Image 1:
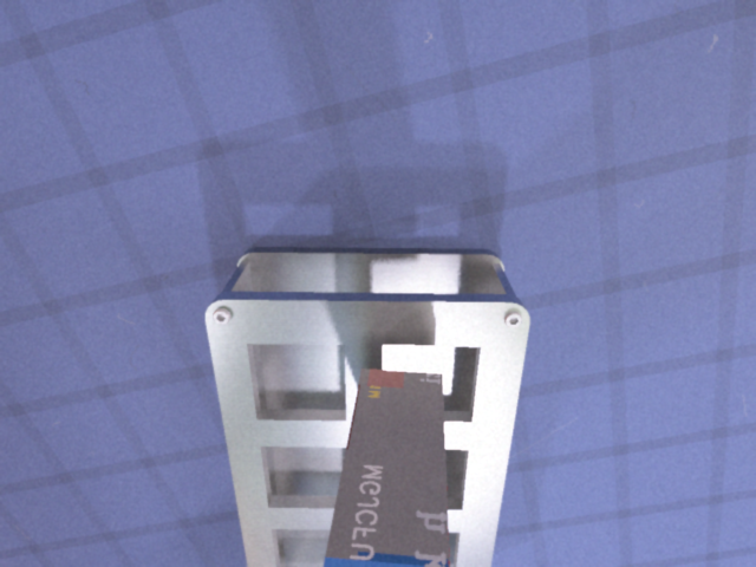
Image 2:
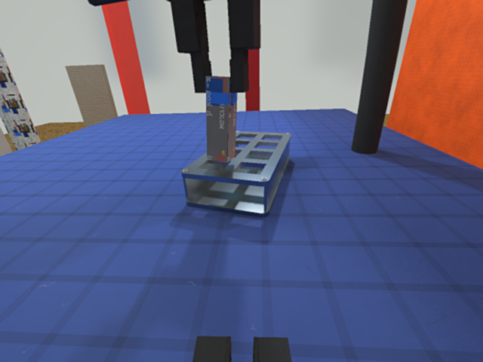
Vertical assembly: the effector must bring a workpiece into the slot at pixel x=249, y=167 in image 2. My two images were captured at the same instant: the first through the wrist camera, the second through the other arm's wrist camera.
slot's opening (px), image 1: [298, 384]
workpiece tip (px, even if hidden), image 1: [400, 400]
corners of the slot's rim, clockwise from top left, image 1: [246, 343], [344, 345], [346, 421], [256, 420]
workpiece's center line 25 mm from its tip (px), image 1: [396, 463]
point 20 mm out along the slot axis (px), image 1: [288, 426]
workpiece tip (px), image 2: [221, 158]
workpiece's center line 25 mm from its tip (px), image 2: [221, 136]
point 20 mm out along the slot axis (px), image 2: [249, 150]
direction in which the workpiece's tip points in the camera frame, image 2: [-0.05, 0.90, 0.43]
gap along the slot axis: 9.3 mm
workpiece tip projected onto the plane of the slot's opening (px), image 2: [222, 165]
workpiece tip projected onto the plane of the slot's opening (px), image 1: [400, 382]
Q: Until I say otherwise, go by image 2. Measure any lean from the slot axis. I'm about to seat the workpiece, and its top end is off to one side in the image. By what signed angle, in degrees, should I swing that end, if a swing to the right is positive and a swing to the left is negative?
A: -4.9°
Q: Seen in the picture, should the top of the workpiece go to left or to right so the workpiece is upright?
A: left
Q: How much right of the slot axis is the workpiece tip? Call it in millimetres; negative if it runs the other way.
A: -32.0
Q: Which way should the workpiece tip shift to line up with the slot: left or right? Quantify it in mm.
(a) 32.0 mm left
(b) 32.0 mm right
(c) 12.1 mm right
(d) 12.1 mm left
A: b
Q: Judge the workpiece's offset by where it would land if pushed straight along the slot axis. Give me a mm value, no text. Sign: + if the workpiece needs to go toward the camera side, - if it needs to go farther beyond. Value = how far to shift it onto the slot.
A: 10.6
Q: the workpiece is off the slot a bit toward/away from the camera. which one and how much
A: away, 10.6 mm
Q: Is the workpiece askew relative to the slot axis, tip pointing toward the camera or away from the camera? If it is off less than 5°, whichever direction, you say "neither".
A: neither
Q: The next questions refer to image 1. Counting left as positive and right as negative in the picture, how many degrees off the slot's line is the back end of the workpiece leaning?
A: 4.2°
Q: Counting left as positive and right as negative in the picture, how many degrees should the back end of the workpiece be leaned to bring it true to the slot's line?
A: -4.2°
